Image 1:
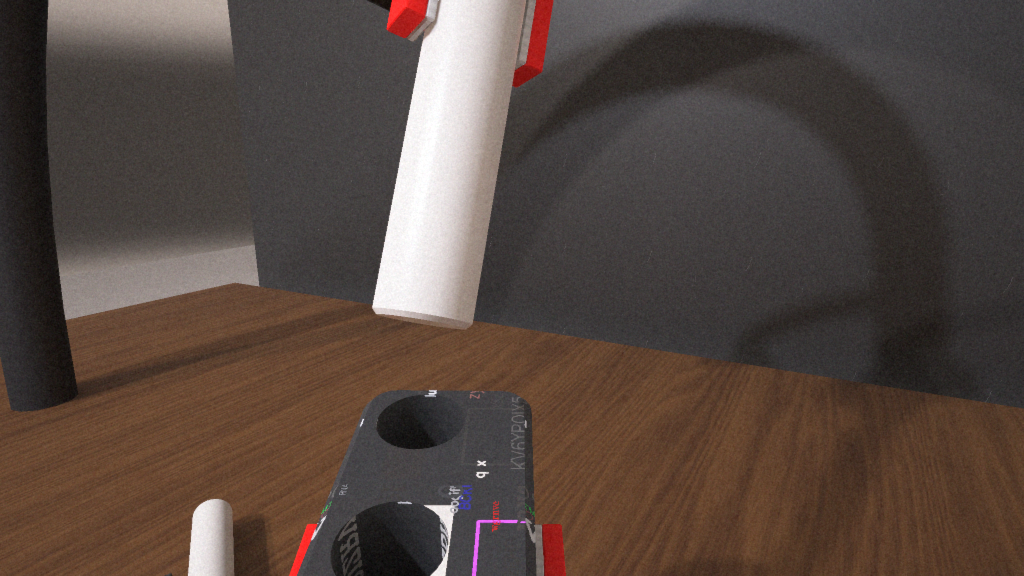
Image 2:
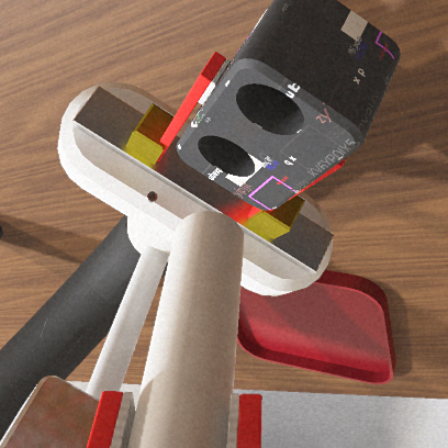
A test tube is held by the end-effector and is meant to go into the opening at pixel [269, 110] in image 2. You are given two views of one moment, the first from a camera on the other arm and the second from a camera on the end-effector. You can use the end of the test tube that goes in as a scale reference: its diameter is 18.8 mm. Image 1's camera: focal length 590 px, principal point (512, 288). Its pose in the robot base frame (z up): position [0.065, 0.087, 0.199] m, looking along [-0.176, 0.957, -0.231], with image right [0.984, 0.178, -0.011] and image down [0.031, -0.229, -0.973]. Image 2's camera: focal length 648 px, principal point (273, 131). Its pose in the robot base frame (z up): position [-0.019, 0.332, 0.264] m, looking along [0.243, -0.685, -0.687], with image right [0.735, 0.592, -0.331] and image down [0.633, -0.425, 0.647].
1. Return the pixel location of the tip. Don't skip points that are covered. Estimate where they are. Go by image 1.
(421, 321)
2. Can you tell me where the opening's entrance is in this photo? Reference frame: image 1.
(421, 420)
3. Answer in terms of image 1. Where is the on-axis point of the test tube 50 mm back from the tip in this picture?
(466, 73)
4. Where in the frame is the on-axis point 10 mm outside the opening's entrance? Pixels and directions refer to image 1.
(418, 384)
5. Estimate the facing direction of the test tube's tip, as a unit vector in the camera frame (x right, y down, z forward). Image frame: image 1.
[-0.16, 0.98, -0.13]
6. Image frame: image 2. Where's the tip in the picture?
(209, 236)
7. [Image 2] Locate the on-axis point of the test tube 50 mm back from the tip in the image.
(187, 392)
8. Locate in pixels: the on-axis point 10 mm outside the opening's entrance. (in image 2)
(254, 137)
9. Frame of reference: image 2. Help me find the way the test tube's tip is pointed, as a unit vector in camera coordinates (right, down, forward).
[0.01, -0.50, 0.87]
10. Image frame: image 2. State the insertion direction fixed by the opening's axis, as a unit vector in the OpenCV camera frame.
[0.40, -0.74, 0.54]
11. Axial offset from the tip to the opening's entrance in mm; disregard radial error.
34.6 mm
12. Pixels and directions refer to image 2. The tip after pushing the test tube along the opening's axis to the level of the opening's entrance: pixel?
(262, 141)
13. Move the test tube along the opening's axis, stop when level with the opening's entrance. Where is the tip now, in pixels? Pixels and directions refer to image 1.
(432, 466)
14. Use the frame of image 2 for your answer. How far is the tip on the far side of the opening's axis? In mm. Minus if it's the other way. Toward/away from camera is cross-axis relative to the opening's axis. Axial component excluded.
16.5
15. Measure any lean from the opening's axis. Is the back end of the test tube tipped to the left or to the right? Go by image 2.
right
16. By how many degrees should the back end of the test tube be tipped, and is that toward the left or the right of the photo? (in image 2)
13°, toward the left.
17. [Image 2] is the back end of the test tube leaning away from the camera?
no
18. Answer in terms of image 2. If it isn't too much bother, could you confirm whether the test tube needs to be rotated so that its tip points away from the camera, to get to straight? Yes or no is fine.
No
